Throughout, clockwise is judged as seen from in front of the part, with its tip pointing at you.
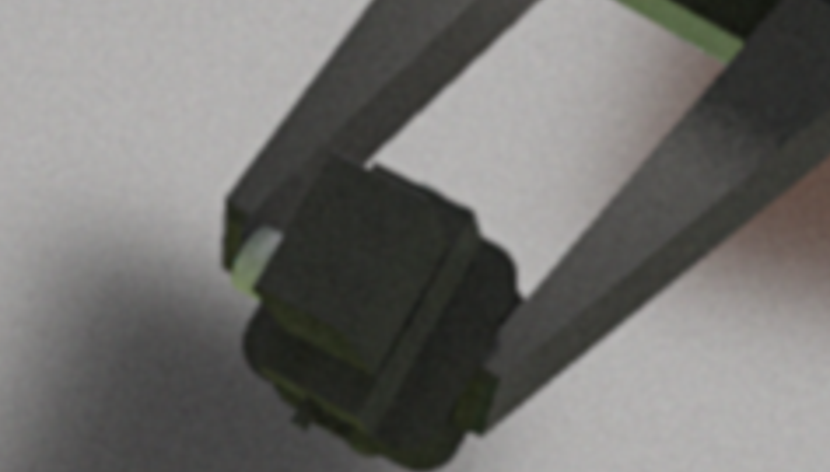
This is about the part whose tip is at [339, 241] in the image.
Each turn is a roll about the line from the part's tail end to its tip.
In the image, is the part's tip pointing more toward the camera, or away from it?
Toward
